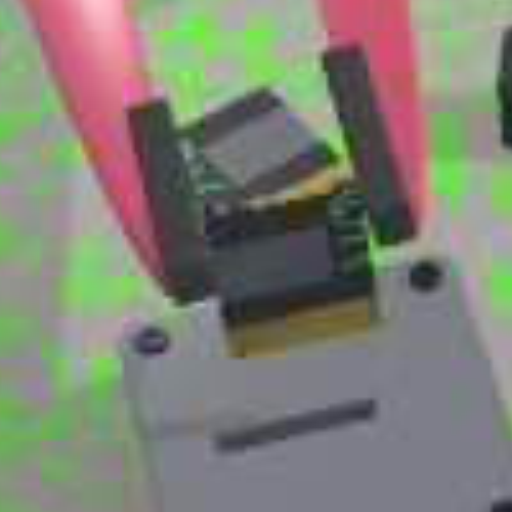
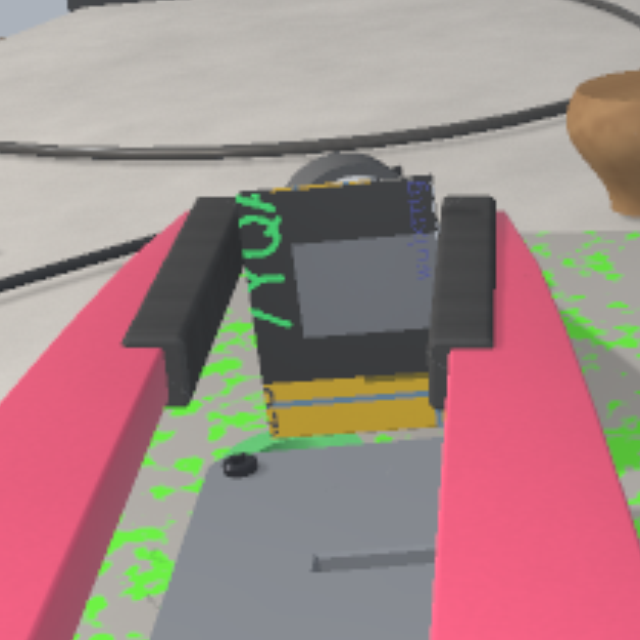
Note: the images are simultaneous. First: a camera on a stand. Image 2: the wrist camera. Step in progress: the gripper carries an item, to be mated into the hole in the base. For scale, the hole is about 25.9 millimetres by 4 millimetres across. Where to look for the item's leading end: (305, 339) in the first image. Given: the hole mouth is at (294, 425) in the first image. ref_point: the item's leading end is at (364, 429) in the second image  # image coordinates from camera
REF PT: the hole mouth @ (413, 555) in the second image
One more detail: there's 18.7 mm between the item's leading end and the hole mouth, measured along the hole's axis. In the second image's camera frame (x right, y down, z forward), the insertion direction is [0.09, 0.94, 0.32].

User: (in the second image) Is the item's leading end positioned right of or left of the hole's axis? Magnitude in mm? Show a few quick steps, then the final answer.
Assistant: Leading end at (364, 429), hole at (413, 555)
Gap along the axis ≈ 18.7 mm
Pushed straight in, it lands at (383, 556)
Its miss has a component of 29.8 px left
Scale that way ≈ 7.54 px/mm
Offset = 29.8 / 7.54 = 4.0 mm
=> left, 4.0 mm
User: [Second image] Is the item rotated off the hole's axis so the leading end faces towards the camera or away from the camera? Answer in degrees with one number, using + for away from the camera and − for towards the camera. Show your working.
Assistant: If it were straight, the item would be seen about 65° from end-on
It's seen about 67° from end-on
Its upper end leans 67 - 65 = 2° away from the camera, so its leading end points towards the camera
=> -2
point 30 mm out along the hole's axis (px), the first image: (270, 293)
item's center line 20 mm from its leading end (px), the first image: (289, 252)
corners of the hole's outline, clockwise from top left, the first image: (212, 435), (371, 397), (376, 415), (217, 453)
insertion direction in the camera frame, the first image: [0.06, 0.62, 0.78]
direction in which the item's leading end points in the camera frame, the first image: [0.05, 0.59, 0.81]
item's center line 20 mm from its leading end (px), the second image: (345, 279)
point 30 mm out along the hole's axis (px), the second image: (384, 346)
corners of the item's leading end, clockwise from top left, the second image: (273, 433), (458, 419), (457, 426), (271, 439)
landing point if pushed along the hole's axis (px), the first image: (320, 421)
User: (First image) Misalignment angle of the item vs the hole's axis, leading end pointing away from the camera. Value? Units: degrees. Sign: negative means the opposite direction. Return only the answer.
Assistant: 3
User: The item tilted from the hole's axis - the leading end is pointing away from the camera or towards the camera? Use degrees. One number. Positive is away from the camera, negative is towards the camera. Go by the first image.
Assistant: 3
